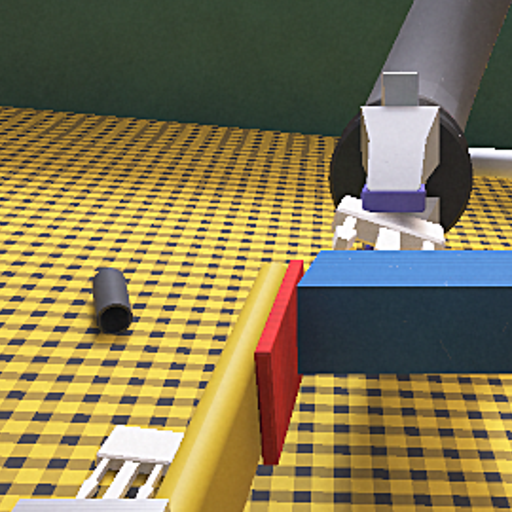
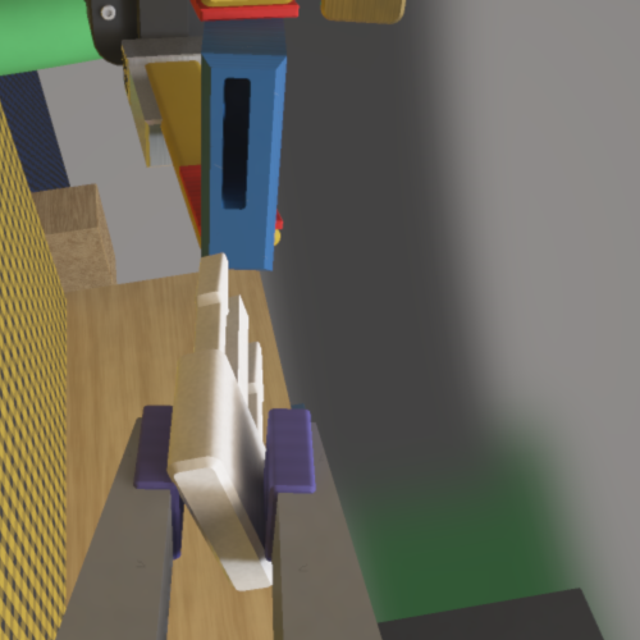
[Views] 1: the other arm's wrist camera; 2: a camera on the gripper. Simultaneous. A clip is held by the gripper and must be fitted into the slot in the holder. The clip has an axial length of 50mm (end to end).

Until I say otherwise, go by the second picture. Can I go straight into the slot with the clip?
No. Turn the clip 18° clockwise, as seen from its back end. Shift the clip 19.5 mm nearer to the camera. Then slide it straight in.
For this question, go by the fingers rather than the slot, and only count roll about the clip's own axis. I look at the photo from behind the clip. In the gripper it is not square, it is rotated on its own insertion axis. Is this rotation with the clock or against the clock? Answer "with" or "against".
against
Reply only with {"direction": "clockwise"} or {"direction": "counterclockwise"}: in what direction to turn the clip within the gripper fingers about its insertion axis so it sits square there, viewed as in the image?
{"direction": "clockwise"}
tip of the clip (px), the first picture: (384, 260)
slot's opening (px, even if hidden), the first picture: (468, 290)
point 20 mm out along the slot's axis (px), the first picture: (465, 267)
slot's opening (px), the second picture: (235, 147)
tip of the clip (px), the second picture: (232, 306)
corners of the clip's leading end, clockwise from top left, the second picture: (199, 258), (224, 252), (261, 351), (239, 355)
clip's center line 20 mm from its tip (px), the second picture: (230, 383)
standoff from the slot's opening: 25.5 mm
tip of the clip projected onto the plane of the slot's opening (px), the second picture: (234, 231)
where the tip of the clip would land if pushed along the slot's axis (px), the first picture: (375, 289)
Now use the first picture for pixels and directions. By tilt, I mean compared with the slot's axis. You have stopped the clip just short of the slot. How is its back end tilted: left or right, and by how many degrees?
Left, 2°
